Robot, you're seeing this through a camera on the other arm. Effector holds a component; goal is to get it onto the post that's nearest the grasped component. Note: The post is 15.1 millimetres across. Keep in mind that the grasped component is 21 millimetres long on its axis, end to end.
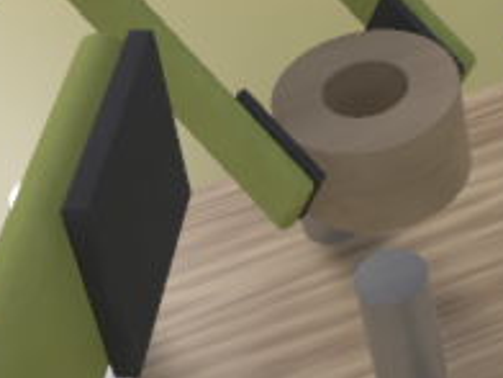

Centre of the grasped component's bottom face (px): [382, 169]
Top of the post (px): [390, 276]
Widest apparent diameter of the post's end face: 76 px
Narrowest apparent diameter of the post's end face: 54 px
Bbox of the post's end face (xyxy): [353, 249, 428, 305]
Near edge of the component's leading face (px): [396, 231]
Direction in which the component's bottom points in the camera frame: [0.08, 0.73, 0.67]
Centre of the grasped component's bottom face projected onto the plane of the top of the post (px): [398, 245]
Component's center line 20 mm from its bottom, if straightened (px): [366, 89]
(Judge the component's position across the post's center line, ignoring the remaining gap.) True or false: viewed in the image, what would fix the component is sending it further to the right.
False
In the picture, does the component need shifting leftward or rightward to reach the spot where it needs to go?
It needs shifting leftward.
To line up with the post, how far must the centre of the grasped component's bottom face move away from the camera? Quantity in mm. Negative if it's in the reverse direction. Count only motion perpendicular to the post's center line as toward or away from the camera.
-8
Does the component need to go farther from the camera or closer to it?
Closer to the camera, by 8 mm.
